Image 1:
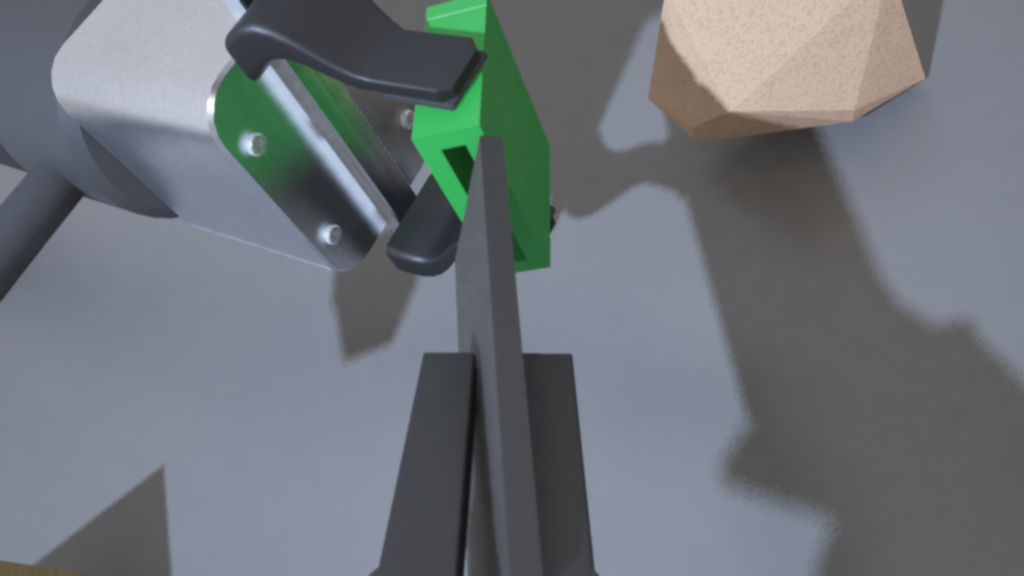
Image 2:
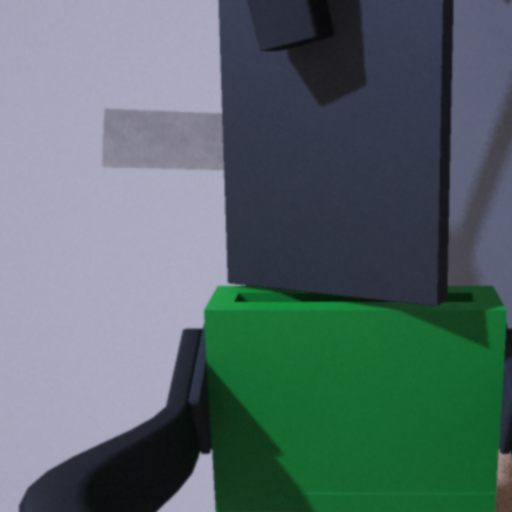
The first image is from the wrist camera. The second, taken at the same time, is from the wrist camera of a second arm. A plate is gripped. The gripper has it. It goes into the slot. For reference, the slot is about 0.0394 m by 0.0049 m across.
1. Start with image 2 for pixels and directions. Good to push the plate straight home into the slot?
Not yet. Tilt the plate's rear end 6° to the near side, pivoting on its tip. Turn it 28° counterclockwise, as seen from its rear end. Shift the plate 0.39 cm right and 0.10 cm to the far side. Then guide it straight in.
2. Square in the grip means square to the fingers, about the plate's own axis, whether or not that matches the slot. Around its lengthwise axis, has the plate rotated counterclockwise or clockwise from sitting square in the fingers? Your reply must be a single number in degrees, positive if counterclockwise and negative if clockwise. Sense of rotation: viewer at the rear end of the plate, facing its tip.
-12
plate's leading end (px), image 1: (476, 204)
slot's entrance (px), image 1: (488, 210)
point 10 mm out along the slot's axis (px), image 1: (486, 250)
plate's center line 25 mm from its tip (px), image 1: (483, 309)
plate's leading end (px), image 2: (331, 292)
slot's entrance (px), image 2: (355, 297)
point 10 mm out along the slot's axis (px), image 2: (355, 238)
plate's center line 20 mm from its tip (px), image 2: (330, 169)
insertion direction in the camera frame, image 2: [0.00, 0.96, 0.29]
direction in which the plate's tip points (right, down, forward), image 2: [0.00, 0.98, 0.19]
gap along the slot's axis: 0.12 cm
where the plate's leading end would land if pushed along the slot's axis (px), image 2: (331, 299)
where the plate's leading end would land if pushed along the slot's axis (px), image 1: (476, 199)
